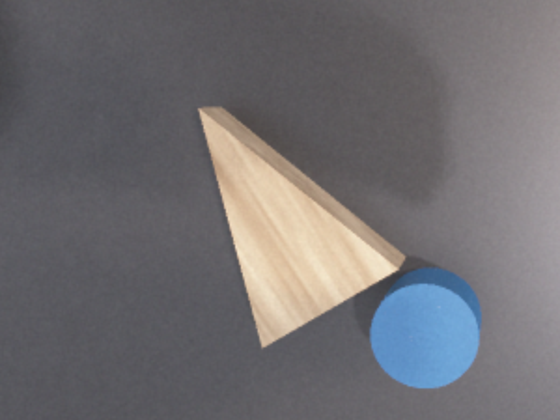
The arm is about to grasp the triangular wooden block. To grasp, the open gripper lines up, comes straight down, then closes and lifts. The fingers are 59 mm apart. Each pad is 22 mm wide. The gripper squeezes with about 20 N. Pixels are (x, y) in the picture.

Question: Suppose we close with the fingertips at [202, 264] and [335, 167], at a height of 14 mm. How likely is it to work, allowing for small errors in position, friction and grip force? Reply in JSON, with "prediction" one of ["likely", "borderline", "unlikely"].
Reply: {"prediction": "likely"}
